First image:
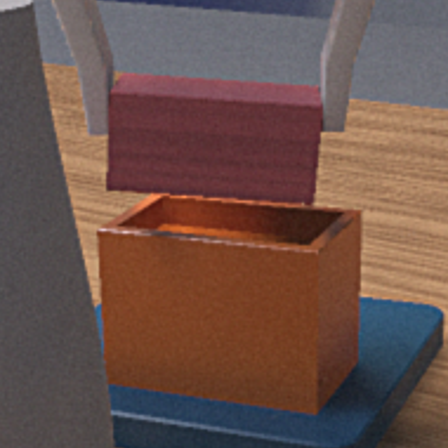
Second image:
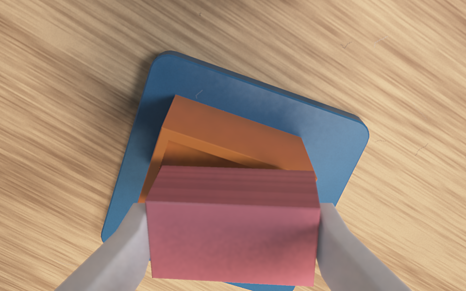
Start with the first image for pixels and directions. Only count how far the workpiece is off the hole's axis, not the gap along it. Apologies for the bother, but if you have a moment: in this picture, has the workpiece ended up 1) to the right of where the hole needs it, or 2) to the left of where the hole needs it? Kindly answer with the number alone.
2

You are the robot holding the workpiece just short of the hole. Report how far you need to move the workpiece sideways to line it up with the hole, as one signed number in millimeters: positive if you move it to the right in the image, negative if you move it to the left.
+6 mm

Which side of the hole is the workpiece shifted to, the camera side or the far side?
The camera side, 3 mm.

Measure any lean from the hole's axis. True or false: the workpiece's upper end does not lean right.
false

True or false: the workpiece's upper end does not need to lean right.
true

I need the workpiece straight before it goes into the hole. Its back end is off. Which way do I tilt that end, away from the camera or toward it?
Toward the camera.

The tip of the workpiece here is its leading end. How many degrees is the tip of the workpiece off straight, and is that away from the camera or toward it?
2°, toward the camera

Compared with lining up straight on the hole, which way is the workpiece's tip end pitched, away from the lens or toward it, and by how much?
Toward the lens, 2°
